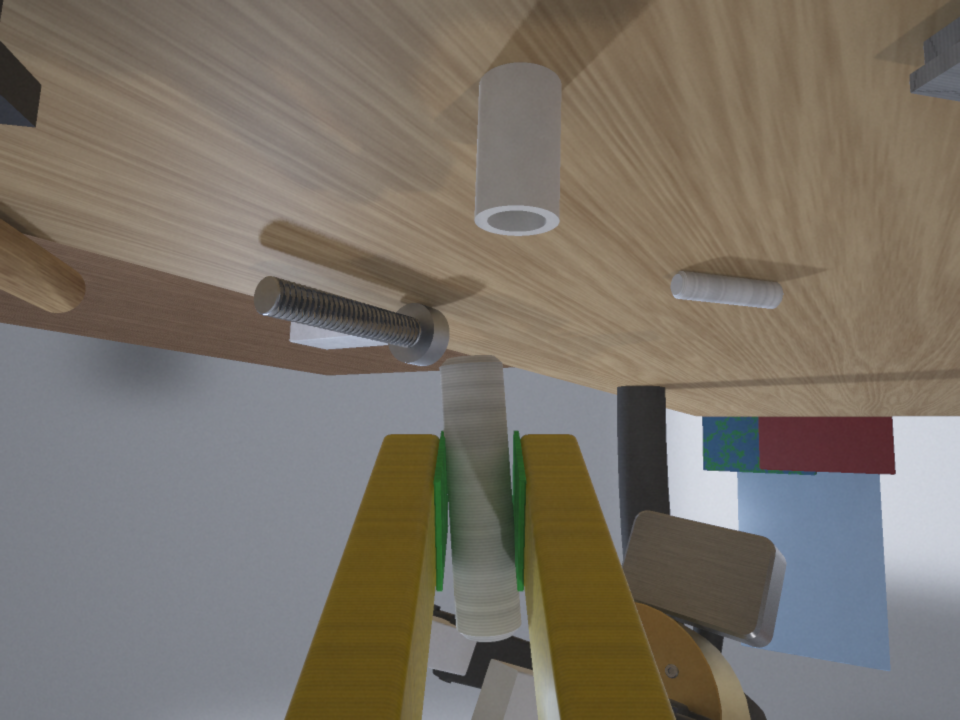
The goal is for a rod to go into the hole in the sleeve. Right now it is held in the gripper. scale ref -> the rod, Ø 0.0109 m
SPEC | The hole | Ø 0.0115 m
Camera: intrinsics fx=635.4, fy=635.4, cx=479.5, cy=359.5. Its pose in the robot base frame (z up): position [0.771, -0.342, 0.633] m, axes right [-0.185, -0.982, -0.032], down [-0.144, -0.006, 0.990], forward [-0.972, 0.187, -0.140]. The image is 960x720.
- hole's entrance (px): (516, 221)
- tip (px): (470, 357)
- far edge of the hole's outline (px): (515, 231)
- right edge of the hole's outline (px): (546, 222)
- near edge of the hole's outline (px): (518, 210)
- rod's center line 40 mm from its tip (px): (486, 594)
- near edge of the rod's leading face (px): (469, 355)
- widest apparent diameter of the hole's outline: 59 px
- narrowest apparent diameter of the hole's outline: 21 px
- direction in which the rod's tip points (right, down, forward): [-0.07, -0.99, 0.08]
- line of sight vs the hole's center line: 69.6°
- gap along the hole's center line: 28.2 mm
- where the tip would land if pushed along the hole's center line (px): (476, 202)
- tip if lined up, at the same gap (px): (513, 365)
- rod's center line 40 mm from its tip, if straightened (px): (462, 598)

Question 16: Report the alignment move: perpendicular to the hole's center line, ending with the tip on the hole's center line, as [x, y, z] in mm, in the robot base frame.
[-10.3, -6.0, 0.0]

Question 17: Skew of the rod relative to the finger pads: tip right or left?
left

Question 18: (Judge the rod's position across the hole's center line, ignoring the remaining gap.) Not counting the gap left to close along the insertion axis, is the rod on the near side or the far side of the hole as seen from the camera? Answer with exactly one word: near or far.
near

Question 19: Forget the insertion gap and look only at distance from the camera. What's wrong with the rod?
Too close to the camera.

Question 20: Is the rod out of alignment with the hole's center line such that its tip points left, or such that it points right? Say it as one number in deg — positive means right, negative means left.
-5.8

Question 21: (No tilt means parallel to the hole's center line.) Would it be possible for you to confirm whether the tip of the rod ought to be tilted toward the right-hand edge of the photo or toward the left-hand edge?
It ought to be tilted toward the right-hand edge.

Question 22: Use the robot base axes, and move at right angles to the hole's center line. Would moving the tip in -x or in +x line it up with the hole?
-x

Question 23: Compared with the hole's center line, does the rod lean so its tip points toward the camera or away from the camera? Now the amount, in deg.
toward, 3.3°

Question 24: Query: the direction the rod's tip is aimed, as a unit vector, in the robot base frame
[0.07, 0.09, -0.99]

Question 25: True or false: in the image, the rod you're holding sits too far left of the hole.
True

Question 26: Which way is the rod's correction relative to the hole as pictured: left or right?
Right

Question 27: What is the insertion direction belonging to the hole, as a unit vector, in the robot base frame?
[0.00, 0.00, -1.00]
